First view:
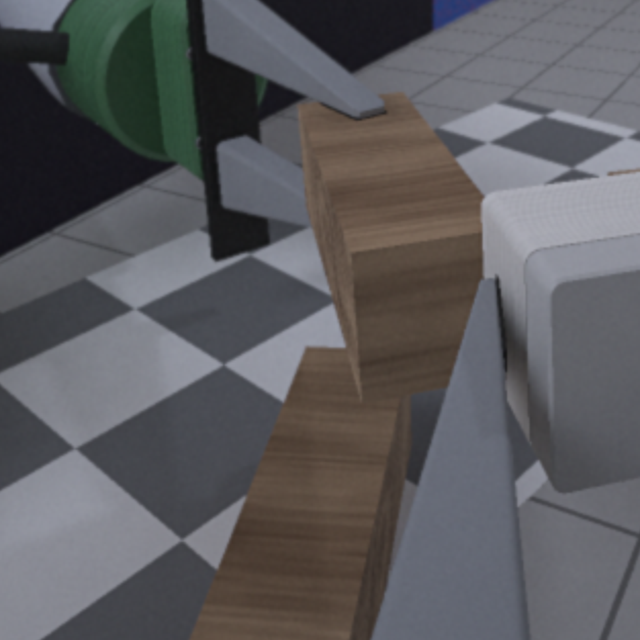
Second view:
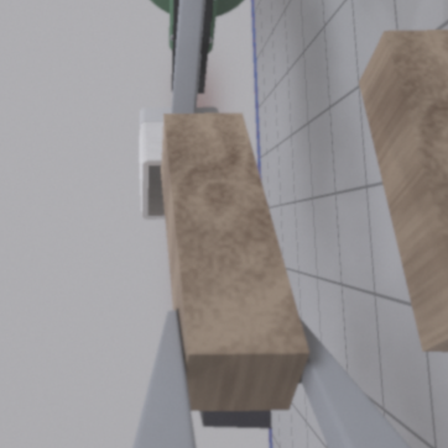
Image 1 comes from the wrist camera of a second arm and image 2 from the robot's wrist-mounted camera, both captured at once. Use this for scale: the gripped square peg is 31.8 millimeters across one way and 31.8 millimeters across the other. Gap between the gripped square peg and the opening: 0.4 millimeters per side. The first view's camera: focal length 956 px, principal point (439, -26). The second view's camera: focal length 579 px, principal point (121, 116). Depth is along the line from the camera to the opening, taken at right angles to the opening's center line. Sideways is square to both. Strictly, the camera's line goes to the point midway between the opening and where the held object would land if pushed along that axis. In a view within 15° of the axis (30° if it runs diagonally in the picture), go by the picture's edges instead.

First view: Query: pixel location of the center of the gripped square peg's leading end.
(435, 315)

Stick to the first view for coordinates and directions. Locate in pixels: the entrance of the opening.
(574, 269)

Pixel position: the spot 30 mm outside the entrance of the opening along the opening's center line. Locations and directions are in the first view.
(526, 212)

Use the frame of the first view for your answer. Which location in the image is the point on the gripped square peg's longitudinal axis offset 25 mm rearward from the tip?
(409, 260)

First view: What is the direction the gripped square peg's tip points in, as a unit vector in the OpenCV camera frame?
[0.24, 0.14, -0.96]

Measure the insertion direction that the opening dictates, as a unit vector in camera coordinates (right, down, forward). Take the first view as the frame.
[0.24, 0.15, -0.96]

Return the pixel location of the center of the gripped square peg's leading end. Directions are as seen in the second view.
(200, 143)

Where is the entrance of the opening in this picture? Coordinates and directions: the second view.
(184, 191)

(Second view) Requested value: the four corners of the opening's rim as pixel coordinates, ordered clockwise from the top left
(148, 165), (223, 164), (217, 214), (147, 215)

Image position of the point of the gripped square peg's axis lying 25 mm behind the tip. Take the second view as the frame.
(207, 185)

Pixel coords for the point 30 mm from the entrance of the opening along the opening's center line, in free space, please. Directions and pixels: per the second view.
(190, 243)

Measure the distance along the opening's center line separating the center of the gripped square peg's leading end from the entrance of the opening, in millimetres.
0.5

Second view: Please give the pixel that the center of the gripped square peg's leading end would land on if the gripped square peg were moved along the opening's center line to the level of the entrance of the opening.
(199, 142)

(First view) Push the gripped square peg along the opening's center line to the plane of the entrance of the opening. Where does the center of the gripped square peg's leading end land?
(436, 316)

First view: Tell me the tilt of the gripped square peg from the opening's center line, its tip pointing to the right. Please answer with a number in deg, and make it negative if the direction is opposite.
0.4

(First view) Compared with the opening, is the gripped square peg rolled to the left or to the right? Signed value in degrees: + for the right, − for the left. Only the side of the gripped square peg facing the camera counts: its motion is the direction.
-0.6

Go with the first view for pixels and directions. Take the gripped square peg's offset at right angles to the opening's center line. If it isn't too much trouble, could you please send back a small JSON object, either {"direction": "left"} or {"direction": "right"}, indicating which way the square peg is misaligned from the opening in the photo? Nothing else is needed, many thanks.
{"direction": "left"}

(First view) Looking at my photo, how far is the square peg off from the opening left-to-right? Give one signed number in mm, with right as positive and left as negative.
-28.1 mm

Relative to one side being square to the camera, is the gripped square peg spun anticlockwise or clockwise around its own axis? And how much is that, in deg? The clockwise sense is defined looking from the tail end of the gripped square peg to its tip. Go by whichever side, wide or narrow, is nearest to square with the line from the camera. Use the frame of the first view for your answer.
20.7° anticlockwise
